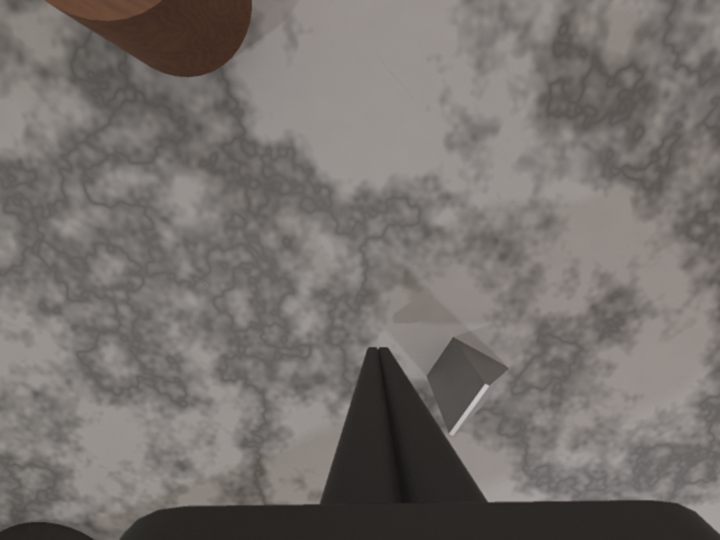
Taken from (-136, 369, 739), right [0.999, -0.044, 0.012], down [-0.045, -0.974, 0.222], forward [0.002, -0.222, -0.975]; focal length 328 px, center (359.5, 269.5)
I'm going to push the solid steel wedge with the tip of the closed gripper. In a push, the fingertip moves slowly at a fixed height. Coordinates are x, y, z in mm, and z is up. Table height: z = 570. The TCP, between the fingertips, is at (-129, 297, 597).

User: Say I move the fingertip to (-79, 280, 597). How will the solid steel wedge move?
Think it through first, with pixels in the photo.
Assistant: The push goes from (377, 351) to (482, 378).
In the photo, it goes mostly right.
The center of mass is at (468, 383). Projected to the push's height, it's at (475, 395).
The push's line passes above the center of mass.
Pushing right, above the center of mass, turns it clockwise.
Answer: It slides, and turns clockwise by about 40° (seen from above).

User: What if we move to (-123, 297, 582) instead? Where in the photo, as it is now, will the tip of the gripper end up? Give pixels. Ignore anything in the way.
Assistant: (388, 337)
